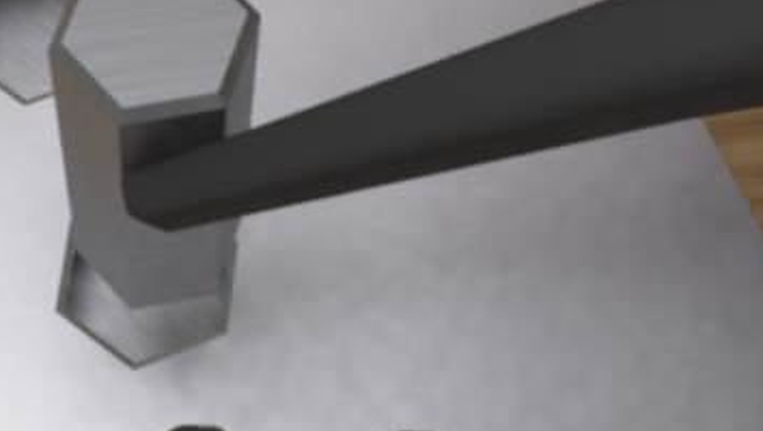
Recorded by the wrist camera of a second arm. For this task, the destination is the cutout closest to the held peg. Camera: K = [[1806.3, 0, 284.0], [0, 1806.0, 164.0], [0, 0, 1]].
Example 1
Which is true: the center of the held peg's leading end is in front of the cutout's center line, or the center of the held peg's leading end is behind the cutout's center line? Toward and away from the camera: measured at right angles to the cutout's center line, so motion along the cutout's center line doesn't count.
In front
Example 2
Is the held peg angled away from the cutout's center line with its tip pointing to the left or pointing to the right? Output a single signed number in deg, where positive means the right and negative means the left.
1
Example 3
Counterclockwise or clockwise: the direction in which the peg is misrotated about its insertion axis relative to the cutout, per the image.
clockwise
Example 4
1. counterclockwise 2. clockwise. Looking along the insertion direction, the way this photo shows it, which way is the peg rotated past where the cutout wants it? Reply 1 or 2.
2
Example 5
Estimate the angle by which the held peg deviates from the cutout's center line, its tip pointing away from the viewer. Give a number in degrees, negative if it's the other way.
-2
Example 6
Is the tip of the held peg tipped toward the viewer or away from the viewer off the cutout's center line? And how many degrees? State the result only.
2 degrees toward
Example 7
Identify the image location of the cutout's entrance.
(147, 275)
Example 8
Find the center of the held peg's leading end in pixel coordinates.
(159, 237)
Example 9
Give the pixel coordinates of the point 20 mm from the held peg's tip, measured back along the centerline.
(157, 157)
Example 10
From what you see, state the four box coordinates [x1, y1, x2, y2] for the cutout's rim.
[65, 196, 228, 357]
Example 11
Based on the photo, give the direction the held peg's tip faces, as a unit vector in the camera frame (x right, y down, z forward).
[-0.06, 0.40, 0.92]
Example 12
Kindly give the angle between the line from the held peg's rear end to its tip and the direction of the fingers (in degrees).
64
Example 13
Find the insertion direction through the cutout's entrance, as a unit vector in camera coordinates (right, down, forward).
[-0.08, 0.36, 0.93]
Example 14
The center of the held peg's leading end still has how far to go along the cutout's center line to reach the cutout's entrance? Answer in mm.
18 mm
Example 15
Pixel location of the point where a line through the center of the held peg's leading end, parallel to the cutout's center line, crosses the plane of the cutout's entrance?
(156, 290)
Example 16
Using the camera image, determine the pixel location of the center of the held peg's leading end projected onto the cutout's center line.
(150, 220)
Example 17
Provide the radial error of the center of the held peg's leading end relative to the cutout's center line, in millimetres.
2
